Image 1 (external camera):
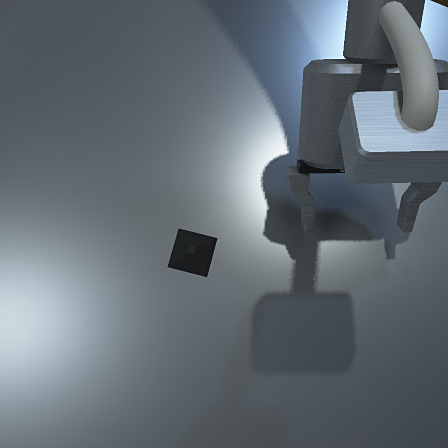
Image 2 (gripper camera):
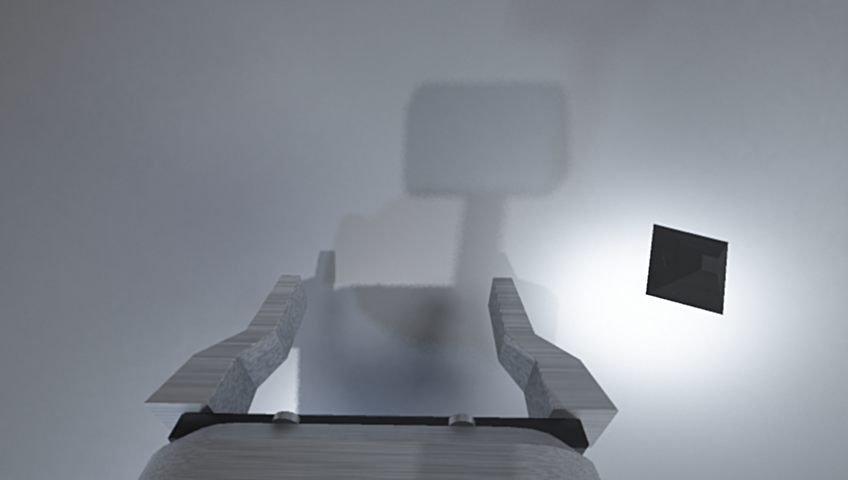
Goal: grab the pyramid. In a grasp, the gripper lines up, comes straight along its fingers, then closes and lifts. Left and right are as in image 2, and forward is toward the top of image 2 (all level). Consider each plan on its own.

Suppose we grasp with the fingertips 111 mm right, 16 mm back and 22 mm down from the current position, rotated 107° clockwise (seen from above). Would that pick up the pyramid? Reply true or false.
false

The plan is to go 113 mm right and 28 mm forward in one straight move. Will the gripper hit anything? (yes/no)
no
